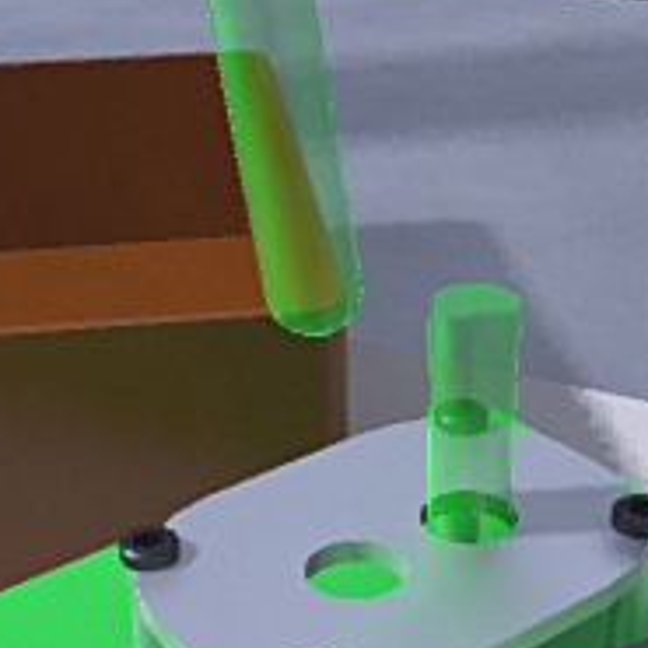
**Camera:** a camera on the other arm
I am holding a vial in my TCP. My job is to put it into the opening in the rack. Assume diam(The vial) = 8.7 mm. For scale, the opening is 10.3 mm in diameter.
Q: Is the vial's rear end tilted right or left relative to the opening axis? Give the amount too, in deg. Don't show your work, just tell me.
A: 8° left
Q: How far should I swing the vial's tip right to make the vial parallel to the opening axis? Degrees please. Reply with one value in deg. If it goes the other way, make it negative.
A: -8
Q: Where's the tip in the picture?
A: (321, 330)
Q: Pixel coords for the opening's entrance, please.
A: (355, 569)
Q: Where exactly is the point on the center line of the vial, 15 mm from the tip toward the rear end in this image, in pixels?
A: (292, 173)
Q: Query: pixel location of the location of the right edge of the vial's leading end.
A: (342, 327)
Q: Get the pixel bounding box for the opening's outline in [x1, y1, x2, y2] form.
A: [304, 540, 407, 599]
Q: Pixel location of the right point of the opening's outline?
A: (407, 568)
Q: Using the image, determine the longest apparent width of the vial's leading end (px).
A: 44
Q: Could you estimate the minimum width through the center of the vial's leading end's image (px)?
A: 18
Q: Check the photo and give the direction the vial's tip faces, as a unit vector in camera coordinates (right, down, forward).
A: [0.16, 0.86, 0.49]
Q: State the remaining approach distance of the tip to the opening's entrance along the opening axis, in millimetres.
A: 26.2 mm
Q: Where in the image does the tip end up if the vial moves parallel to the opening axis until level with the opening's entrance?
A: (327, 567)
